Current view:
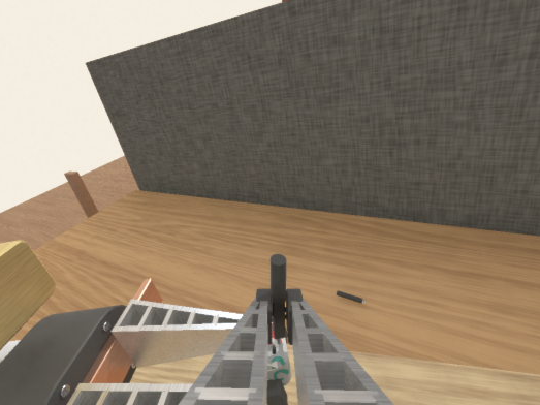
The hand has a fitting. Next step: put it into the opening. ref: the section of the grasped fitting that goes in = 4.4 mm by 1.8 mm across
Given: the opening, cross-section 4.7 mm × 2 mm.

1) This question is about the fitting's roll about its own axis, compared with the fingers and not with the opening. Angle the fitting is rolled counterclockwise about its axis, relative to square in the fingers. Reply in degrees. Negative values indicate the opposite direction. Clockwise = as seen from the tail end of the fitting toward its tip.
8.5

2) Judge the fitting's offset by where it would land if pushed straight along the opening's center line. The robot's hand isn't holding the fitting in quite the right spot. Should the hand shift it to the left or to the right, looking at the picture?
It should shift it to the left.

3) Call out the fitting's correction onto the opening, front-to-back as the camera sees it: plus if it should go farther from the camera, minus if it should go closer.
-3 mm

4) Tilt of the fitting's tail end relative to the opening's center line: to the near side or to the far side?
Far side

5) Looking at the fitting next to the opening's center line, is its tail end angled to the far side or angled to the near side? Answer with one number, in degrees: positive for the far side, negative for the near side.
4.6

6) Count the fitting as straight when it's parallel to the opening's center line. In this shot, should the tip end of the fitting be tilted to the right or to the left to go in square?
It should be tilted to the right.

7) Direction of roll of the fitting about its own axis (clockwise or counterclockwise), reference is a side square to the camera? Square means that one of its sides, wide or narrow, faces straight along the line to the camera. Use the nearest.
Counterclockwise
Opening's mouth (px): (273, 349)
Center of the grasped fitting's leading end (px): (278, 340)
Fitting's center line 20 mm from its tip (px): (278, 306)
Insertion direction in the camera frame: [0.16, 0.91, 0.39]
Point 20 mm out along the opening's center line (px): (267, 319)

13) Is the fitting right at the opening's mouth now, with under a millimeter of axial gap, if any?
Yes
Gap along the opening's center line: 1 mm
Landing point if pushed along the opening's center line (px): (278, 341)
